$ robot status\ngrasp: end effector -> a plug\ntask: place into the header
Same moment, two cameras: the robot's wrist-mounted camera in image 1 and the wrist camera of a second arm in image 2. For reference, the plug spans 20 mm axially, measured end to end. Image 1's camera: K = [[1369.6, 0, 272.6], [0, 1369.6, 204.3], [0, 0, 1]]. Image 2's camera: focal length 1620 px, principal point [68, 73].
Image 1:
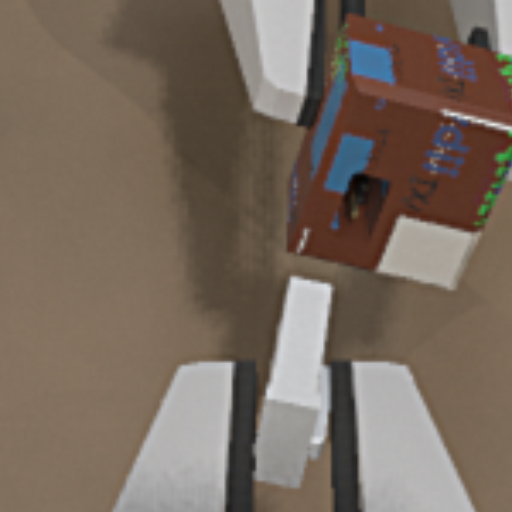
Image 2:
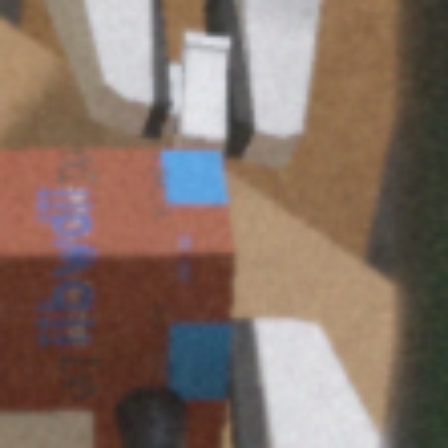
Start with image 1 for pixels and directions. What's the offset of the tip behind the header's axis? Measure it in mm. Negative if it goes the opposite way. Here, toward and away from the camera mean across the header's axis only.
-1.4
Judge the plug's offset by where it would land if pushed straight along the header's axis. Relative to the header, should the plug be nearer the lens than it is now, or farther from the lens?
Farther
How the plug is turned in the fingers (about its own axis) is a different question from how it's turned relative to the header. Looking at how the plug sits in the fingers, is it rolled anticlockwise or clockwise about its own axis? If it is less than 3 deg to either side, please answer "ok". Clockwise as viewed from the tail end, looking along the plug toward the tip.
clockwise
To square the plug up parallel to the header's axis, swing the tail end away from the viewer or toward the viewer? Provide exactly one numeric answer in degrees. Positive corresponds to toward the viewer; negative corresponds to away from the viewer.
-2
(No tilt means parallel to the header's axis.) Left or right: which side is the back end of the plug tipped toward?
Left
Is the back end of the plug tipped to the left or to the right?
left
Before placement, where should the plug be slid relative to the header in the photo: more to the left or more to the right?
It should be slid more to the right.
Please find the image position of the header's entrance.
[360, 208]
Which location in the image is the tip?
[304, 312]
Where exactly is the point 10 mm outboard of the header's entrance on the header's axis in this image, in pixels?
[364, 260]
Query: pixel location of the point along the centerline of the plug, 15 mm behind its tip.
[288, 409]
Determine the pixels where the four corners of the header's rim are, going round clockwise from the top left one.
[352, 171], [393, 181], [368, 244], [328, 234]
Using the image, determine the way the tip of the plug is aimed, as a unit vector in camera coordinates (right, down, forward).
[0.12, -0.56, 0.82]
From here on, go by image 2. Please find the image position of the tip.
[196, 173]
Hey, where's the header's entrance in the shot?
[140, 292]
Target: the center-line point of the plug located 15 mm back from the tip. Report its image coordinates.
[200, 98]
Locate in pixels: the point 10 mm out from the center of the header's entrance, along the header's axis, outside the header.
[135, 227]
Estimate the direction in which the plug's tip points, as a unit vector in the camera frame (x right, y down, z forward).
[-0.10, 0.49, -0.86]
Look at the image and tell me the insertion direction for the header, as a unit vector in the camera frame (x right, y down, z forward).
[0.01, 0.50, -0.86]
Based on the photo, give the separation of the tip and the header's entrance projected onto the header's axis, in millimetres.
20.3 mm
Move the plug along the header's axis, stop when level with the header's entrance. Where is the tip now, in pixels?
[215, 299]
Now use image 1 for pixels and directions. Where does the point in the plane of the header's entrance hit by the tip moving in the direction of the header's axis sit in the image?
[302, 200]
